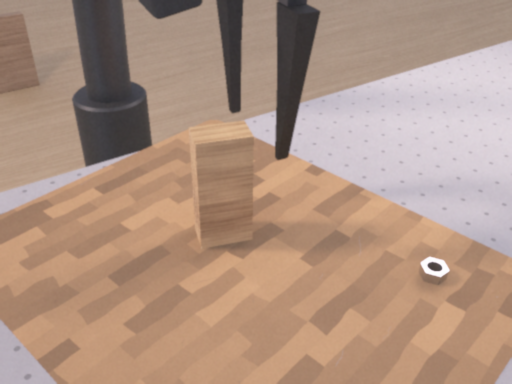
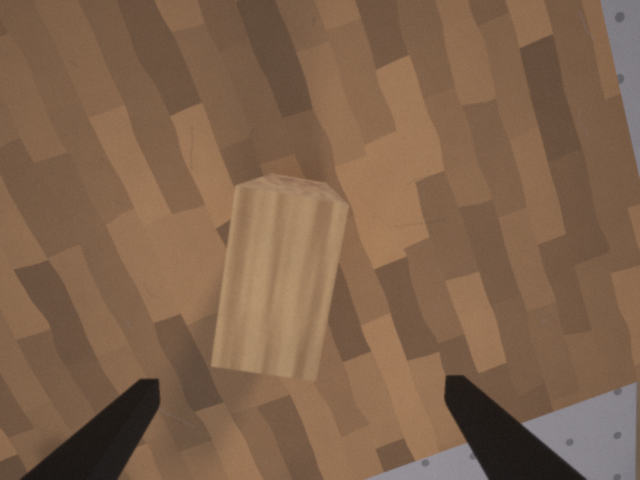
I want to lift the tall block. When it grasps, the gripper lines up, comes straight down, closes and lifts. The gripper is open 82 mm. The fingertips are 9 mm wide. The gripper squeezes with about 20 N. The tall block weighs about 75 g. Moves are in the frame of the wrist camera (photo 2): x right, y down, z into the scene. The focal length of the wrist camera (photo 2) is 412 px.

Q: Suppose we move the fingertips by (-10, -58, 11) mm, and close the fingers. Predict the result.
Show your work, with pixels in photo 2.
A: Open fingertips: (139, 191) and (402, 193)
Their height above the table: 69 mm
Way in: clear.
The fingers overlap it by 34 mm from their tips.
Width at the pads: 28 mm
Once gripped, the pads press on it head-on.
Weight: about 75 g
Center of mass: (286, 245), 21 mm horizontally from the middle of where it's gripped
The pads can hold that.
Answer: It's held firmly, and lifts cleanly.

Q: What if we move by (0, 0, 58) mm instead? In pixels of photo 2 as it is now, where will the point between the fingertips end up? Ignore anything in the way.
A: (309, 339)

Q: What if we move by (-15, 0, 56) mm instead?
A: (272, 340)
